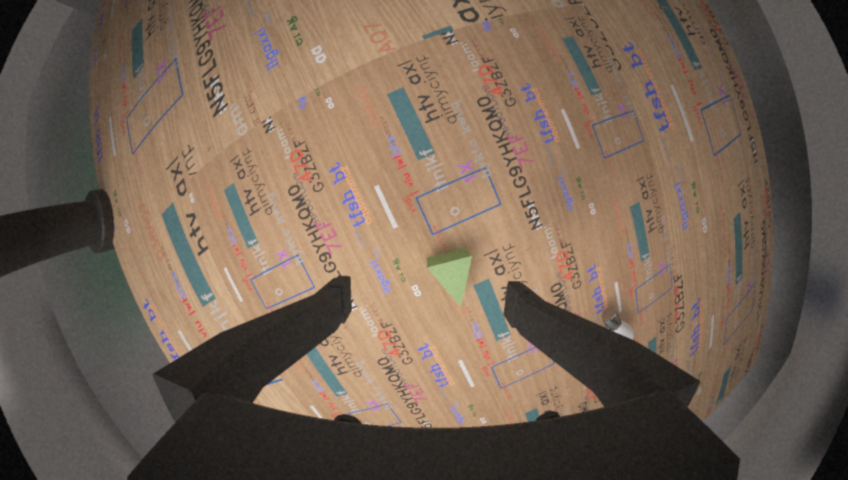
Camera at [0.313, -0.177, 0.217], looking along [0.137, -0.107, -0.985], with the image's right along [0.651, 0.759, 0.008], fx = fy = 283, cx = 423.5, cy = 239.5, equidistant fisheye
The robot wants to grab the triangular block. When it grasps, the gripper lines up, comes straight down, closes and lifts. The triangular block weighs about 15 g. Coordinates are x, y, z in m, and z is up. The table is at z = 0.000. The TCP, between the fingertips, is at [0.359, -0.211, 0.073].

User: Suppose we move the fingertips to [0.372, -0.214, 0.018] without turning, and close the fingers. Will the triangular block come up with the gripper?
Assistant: Yes.

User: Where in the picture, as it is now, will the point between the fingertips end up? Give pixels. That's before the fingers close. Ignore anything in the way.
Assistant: [434, 285]

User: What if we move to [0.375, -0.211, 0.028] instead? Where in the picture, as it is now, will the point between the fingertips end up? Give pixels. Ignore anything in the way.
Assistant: [442, 290]

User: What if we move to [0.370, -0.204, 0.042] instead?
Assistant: [447, 284]

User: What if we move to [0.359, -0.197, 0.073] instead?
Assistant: [449, 282]
